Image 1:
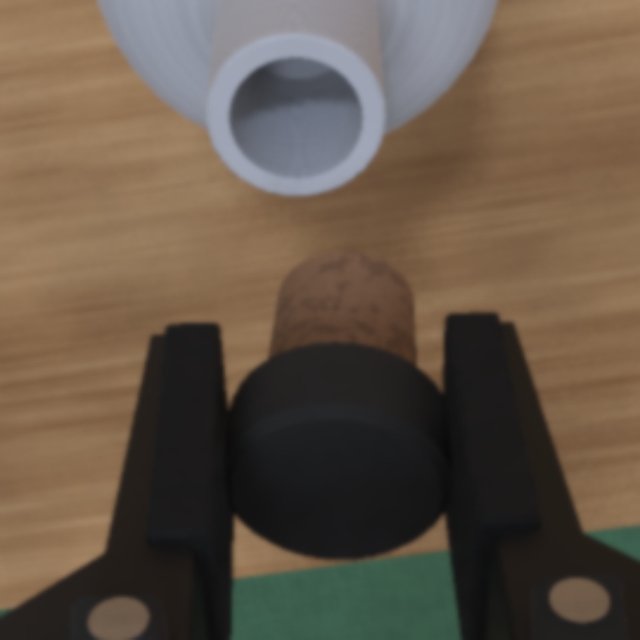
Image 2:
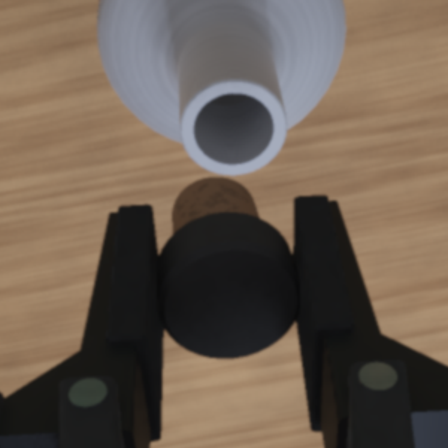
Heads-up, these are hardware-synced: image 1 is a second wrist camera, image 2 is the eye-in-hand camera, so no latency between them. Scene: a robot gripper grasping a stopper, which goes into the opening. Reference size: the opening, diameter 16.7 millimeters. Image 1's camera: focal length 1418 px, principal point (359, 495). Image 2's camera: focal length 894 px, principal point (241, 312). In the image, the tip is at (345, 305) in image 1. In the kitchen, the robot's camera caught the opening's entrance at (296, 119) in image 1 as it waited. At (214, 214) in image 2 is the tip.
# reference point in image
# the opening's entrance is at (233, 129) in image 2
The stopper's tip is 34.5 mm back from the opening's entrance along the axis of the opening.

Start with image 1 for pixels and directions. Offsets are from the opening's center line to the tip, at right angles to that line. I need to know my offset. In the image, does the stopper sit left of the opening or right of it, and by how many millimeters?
Right of it, 5.5 mm

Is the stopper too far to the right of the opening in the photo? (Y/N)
Y

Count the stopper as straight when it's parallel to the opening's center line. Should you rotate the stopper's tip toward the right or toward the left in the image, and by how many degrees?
Toward the left, 3°

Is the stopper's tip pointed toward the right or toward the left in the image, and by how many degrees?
Toward the right, 3°

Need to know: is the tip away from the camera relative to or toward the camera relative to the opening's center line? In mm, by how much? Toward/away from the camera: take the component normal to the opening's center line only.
3.0 mm away

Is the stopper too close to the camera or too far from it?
Too far

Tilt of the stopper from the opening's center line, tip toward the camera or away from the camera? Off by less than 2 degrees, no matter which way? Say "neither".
Toward

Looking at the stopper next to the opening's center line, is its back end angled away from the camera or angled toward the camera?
Away
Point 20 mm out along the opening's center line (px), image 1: (295, 208)
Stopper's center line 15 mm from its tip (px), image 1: (340, 402)
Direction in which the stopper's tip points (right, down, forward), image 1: [0.03, -0.74, 0.67]
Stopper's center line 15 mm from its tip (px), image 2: (222, 261)
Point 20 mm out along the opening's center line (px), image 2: (240, 182)
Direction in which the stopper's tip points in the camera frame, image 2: [-0.12, -0.59, 0.80]
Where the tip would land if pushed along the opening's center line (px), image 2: (206, 118)
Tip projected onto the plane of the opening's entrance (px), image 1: (340, 140)
